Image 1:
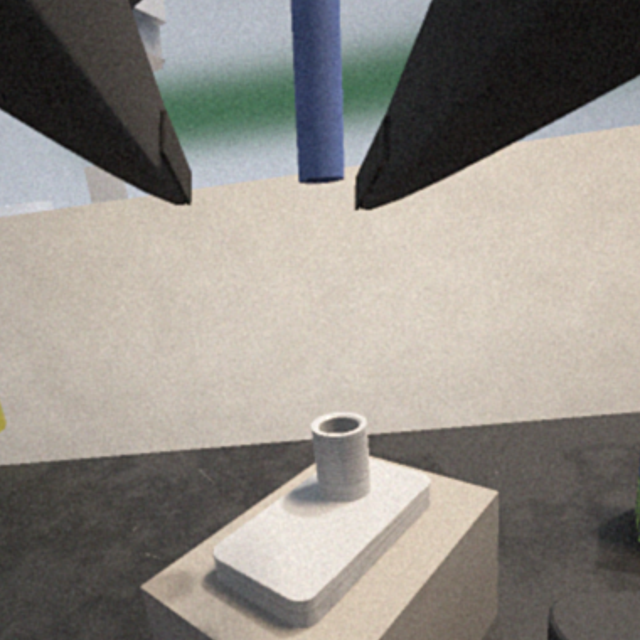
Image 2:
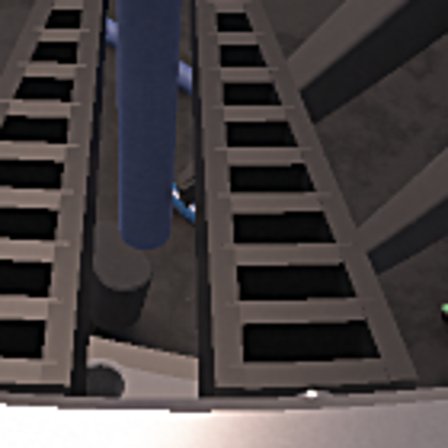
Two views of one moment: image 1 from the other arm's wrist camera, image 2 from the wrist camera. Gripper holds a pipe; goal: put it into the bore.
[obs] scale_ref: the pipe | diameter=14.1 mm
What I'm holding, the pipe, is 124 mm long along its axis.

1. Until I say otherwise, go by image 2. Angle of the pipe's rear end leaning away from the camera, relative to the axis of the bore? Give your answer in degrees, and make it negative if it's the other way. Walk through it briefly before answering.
If it were straight, the pipe would be seen about 40° from end-on
It's seen about 38° from end-on
Its rear end leans 40 - 38 = 2° nearer to the camera, so its tip points further from the camera
=> -2
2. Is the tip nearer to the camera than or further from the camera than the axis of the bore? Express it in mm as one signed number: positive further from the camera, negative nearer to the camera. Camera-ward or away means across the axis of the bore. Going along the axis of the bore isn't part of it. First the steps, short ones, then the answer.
Image 2: tip at (145, 229), bore at (102, 383)
Image 1: tip at (321, 180), bore at (338, 423)
Let g be the gap along the axis, d the offset away from image 2's camera, and s the offset to the right in image 2
s ≈ -0.2 mm
In image 2 it looks 43.9 mm out along the axis: 0.51 g + 0.86 d = 43.9
In image 1 it looks 73.9 mm out along the axis: 0.91 g - 0.28 d - 0.32 s = 73.9
Solving: g = 81.9 mm, d = 2.5 mm
=> 2.5
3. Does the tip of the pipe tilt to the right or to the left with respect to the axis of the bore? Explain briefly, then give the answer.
Tip at (145, 229)
50 mm back along its center line: (147, 101)
If it were straight, that would be at (180, 101)
The difference has a component of 31.5 px to the left
At about 4.22 px/mm, that's 31.5 / 4.22 = 7.5 mm
Its rear end leans asin(7.5 / 50) = 9° that way, so its tip points to the right
=> Right
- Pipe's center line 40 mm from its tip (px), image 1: (316, 36)
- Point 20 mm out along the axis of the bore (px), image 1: (333, 371)
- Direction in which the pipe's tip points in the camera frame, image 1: [0.06, 0.98, 0.18]
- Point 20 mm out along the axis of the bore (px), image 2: (111, 353)
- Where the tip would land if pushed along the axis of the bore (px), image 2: (103, 376)
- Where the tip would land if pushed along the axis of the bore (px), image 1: (344, 425)
